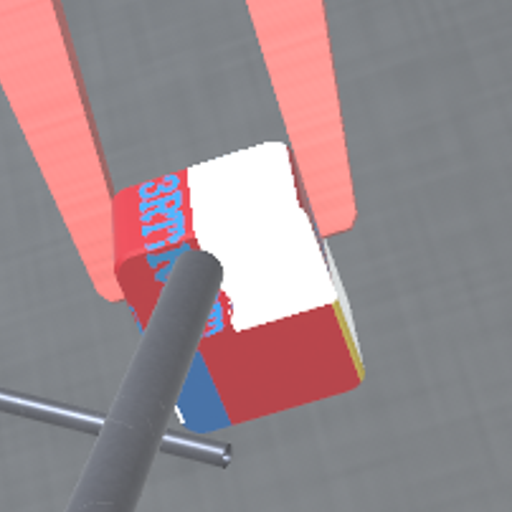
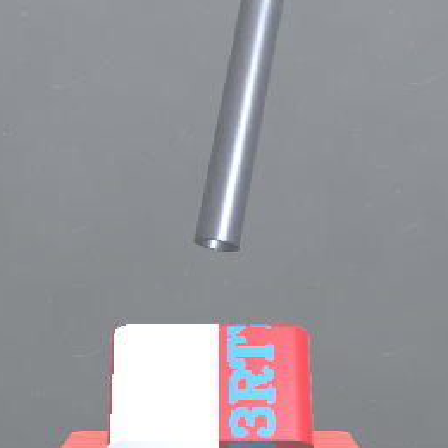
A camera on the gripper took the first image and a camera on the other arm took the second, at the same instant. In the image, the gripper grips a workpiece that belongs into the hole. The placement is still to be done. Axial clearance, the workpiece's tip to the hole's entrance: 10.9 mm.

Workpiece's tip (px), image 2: (216, 244)
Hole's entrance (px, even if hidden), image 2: (241, 357)
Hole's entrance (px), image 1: (200, 310)
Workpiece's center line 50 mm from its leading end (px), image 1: (109, 490)
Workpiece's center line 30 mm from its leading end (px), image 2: (253, 45)
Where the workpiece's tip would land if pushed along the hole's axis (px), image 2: (216, 318)
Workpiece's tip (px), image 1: (198, 272)
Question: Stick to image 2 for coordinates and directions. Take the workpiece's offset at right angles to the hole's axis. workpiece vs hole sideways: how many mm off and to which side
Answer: 3.3 mm, left
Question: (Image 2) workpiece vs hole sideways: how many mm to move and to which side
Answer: 3.3 mm, right
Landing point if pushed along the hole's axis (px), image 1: (192, 224)
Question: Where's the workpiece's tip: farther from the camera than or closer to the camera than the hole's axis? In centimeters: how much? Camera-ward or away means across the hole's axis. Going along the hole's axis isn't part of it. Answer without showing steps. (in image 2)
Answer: Closer, 1.37 cm
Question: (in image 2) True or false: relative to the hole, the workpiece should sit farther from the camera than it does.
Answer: True
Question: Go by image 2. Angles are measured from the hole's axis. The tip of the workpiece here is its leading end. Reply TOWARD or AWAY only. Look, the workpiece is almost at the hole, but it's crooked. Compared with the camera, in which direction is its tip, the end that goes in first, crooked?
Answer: AWAY
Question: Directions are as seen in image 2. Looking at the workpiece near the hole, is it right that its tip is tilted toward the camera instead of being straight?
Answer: No
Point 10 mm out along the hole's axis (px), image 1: (206, 356)
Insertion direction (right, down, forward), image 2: [0.00, 0.86, -0.52]
